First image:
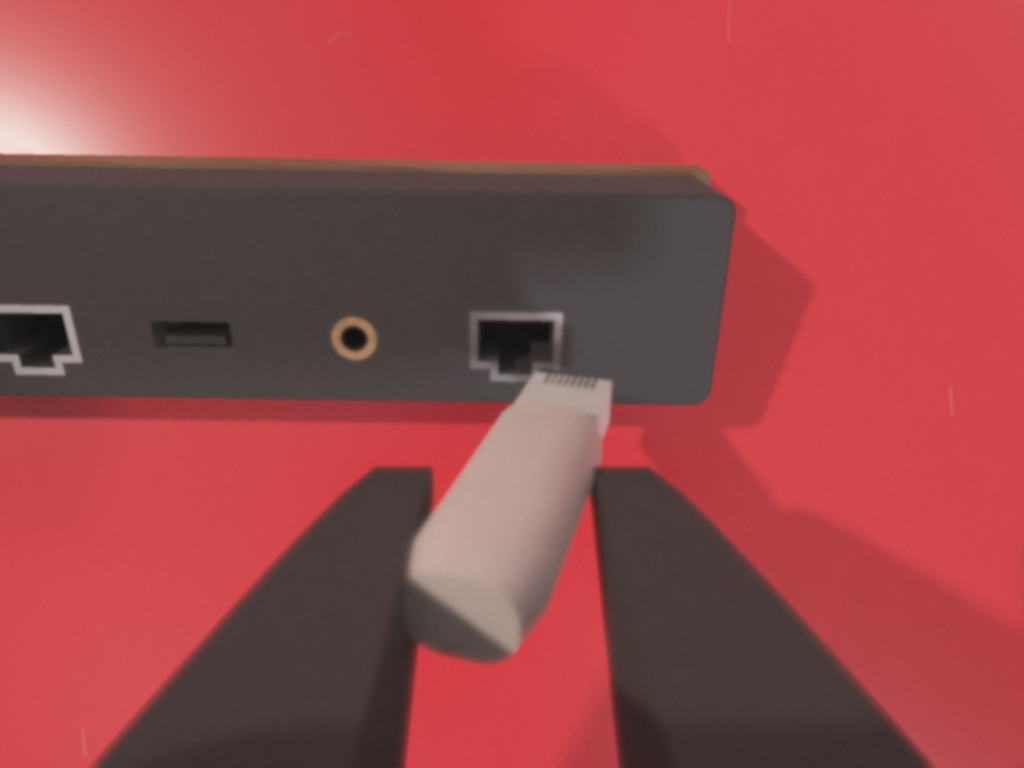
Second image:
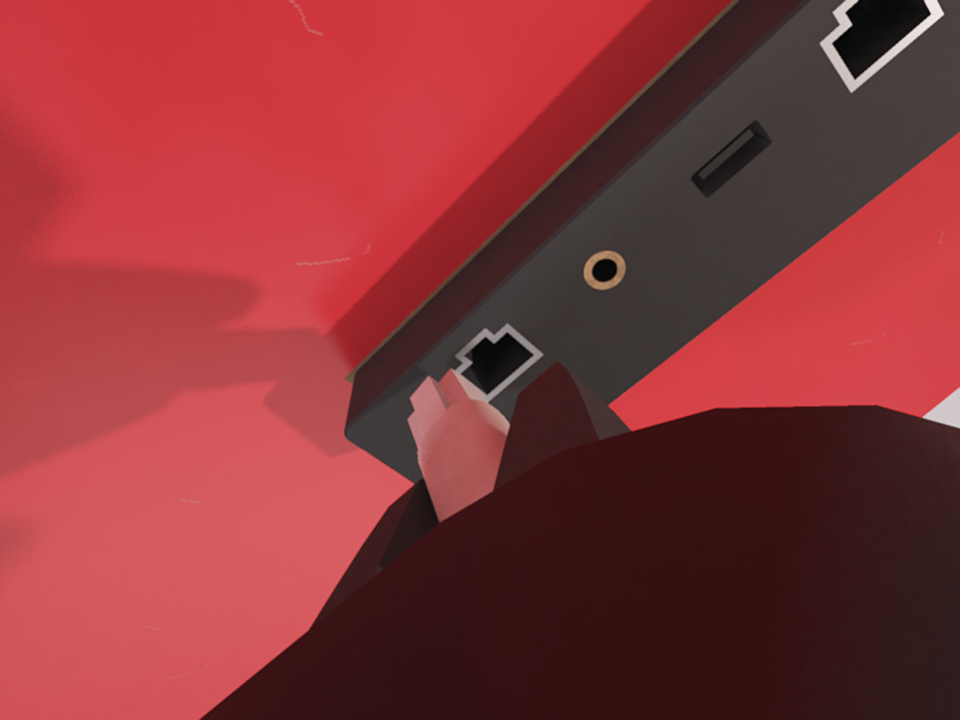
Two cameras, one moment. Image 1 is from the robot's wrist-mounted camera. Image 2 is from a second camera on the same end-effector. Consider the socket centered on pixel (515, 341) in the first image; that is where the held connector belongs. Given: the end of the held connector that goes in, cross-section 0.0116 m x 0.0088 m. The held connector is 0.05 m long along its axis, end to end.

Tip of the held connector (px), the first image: (572, 395)
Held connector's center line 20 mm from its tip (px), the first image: (539, 460)
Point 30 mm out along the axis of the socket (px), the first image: (517, 428)
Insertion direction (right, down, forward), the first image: [0.00, -0.41, 0.91]
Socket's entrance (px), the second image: (497, 364)
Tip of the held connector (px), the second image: (443, 403)
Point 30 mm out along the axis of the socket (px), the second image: (514, 476)
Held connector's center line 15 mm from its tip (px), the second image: (462, 442)
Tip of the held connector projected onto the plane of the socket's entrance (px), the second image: (442, 376)
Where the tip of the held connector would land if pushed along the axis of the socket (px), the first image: (568, 373)
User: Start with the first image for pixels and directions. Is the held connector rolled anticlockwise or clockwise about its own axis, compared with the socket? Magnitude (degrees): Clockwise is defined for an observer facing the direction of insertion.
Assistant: 1 degree anticlockwise
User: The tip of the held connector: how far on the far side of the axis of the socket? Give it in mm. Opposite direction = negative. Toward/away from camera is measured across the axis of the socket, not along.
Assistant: +6.6
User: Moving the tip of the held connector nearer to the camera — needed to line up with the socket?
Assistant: Yes
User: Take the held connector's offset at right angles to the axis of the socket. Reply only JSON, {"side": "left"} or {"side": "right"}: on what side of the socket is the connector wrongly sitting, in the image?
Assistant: {"side": "right"}
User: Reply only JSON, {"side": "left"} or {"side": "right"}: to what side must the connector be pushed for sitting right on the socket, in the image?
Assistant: {"side": "left"}
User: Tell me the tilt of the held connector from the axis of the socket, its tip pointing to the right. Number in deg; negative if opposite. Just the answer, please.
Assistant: +16
